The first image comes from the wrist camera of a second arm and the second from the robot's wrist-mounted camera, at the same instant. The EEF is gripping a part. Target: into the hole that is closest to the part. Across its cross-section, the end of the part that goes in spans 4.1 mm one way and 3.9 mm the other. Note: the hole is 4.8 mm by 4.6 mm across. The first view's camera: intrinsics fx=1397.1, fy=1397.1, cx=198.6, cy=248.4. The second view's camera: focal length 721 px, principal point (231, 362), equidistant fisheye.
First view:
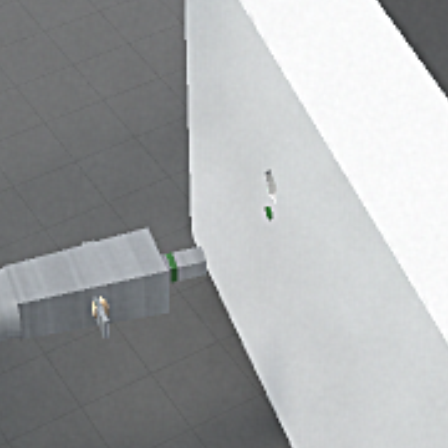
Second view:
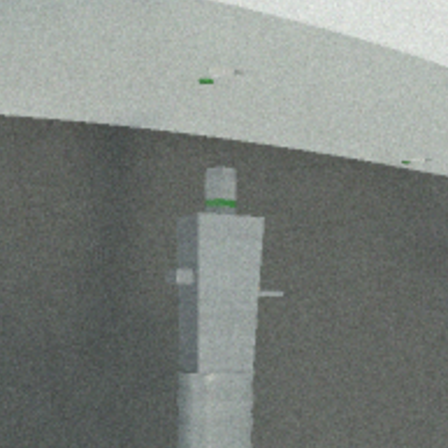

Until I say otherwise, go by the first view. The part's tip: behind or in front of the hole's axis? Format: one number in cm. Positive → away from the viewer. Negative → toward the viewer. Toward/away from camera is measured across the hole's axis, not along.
+0.3
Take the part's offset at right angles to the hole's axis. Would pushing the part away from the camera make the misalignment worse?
Yes
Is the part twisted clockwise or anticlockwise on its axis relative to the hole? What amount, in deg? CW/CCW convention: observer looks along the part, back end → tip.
5° anticlockwise
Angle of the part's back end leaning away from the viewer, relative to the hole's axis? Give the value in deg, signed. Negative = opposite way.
-2
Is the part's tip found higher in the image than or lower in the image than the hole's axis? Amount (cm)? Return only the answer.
0.8 cm lower
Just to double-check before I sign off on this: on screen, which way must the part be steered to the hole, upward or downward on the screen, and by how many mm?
Upward, 8 mm
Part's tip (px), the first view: (202, 260)
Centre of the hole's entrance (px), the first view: (271, 186)
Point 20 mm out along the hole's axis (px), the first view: (135, 220)
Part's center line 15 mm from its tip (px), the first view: (100, 283)
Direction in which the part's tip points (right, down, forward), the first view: [0.94, -0.21, 0.25]
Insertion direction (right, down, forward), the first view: [0.95, -0.25, 0.21]
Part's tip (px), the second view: (220, 169)
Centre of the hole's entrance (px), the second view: (225, 72)
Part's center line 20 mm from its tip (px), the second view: (217, 315)
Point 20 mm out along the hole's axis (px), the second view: (217, 227)
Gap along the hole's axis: 1.2 cm
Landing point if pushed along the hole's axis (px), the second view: (225, 86)
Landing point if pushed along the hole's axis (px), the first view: (280, 239)
